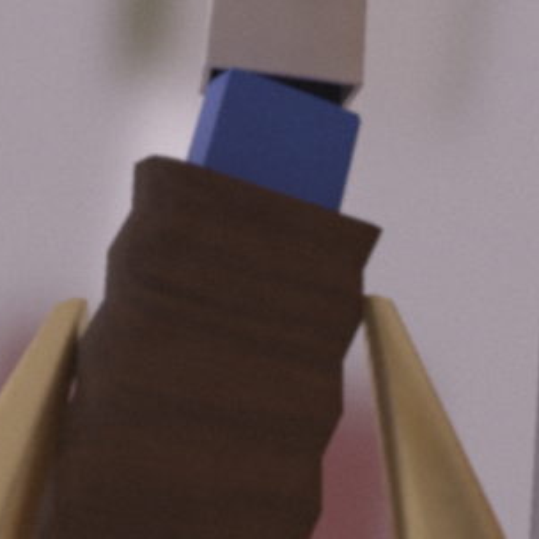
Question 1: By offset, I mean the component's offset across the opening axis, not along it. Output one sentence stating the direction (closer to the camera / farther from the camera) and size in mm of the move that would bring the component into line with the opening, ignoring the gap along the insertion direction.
Move it 7.8 mm farther from the camera.
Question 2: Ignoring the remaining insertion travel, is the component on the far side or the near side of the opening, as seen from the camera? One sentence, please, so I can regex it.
It is on the near side.
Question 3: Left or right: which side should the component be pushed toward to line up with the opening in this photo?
left
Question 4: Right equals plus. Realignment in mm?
-1.2 mm
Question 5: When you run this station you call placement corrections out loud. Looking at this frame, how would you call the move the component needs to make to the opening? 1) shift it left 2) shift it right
1
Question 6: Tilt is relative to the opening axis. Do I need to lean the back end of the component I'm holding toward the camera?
Yes.
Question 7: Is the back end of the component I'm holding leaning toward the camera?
No.
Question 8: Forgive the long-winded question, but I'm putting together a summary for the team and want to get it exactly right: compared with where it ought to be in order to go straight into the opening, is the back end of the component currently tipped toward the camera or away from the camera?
Away
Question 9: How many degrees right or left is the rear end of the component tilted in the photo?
10° left.
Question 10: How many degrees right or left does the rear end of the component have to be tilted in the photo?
10° right.
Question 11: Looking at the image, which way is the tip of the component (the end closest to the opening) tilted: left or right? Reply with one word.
right
